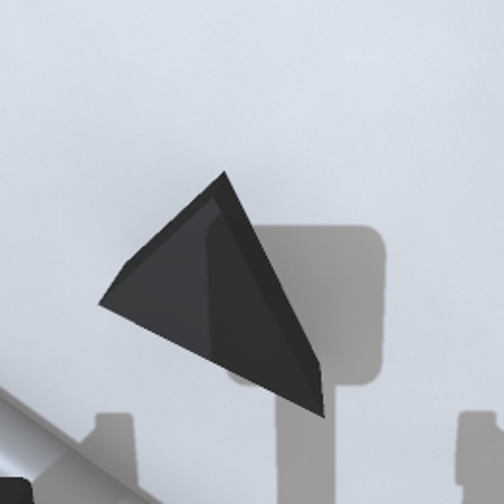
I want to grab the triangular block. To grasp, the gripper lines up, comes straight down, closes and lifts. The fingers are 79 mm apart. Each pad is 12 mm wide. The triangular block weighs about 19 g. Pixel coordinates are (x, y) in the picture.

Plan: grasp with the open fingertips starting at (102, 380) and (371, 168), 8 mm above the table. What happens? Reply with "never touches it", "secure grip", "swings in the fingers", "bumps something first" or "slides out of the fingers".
secure grip
